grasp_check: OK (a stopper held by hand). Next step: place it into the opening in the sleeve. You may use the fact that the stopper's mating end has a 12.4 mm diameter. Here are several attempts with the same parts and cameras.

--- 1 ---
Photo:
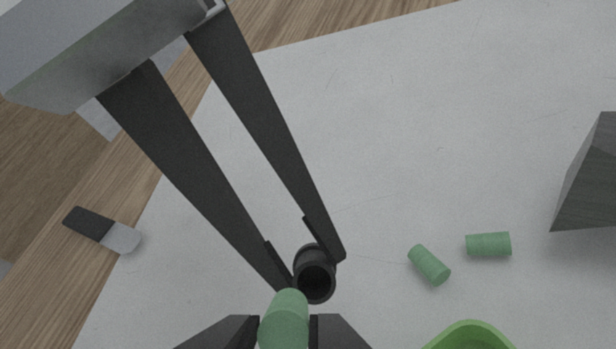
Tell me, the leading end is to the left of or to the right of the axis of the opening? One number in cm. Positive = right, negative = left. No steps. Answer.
-0.73
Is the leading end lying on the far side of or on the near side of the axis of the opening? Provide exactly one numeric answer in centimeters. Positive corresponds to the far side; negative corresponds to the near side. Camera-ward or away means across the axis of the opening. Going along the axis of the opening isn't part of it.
0.15
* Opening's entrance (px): (314, 282)
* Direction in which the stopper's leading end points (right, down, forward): [0.02, 0.02, 1.00]

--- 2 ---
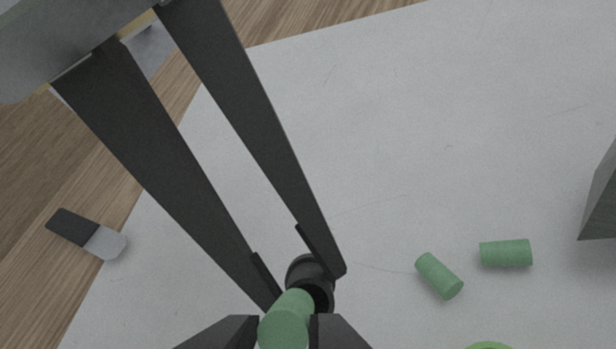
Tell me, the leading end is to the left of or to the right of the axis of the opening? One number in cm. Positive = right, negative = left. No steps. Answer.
-0.39
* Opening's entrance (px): (308, 303)
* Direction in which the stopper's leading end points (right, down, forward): [0.12, 0.02, 0.99]

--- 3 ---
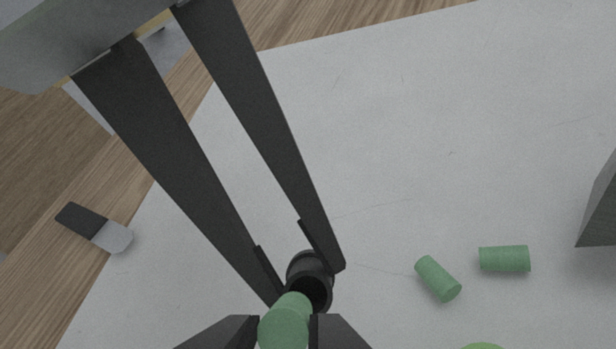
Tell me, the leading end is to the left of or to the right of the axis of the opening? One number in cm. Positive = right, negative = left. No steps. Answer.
-0.35
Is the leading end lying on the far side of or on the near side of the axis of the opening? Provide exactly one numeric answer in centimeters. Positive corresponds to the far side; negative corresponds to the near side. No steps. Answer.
0.32
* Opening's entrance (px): (307, 295)
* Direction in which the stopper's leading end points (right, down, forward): [0.09, 0.09, 0.99]

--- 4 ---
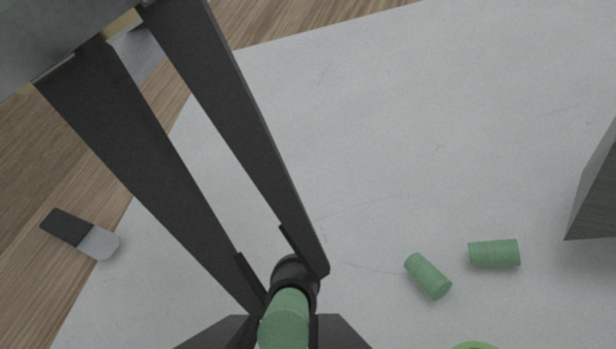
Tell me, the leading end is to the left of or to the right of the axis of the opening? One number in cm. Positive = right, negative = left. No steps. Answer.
-0.02
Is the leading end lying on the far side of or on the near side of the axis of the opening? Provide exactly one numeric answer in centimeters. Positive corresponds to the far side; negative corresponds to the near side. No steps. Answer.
-0.01
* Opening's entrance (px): (290, 303)
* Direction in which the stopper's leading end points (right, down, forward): [0.02, 0.02, 1.00]
